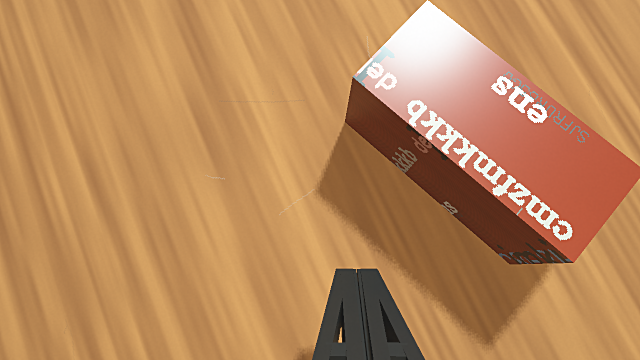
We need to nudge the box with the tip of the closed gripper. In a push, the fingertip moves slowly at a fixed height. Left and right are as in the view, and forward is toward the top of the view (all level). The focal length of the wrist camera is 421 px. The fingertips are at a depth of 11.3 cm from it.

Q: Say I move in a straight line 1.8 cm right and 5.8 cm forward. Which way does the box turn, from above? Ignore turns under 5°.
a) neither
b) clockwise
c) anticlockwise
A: b

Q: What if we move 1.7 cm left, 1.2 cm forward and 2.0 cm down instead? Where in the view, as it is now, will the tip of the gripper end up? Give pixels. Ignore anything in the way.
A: (296, 239)
